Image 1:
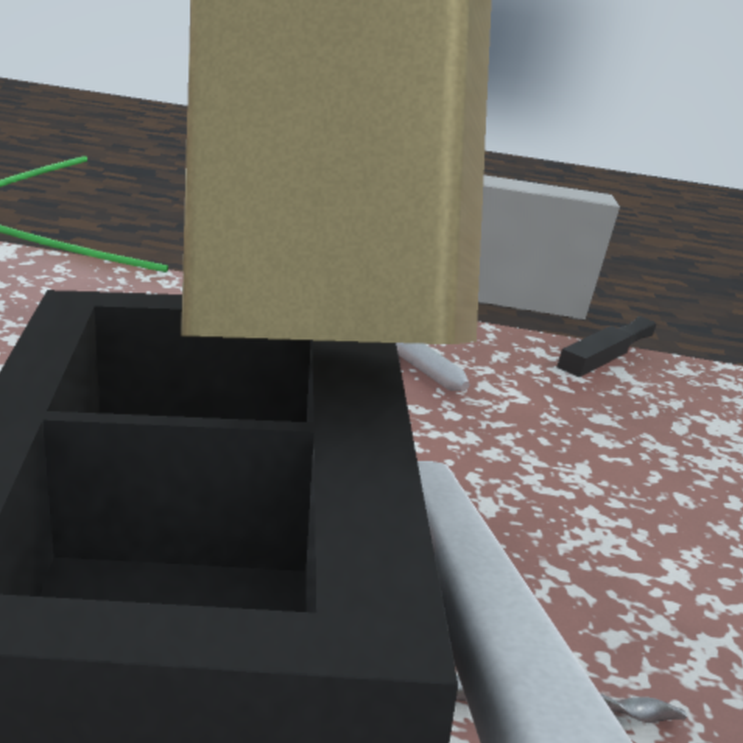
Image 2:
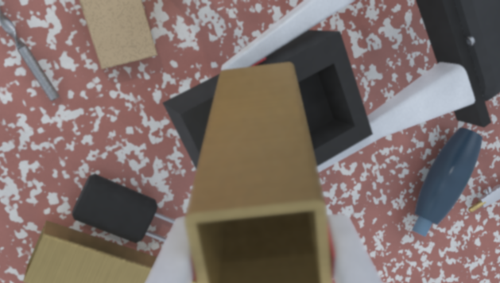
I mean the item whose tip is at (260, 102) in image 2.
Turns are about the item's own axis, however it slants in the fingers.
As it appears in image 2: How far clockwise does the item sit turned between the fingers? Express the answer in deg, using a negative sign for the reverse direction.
-6.2
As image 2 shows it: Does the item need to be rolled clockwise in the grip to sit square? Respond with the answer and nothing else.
Yes
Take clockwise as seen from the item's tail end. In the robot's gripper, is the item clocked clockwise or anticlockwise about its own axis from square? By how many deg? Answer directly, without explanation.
6.2° anticlockwise
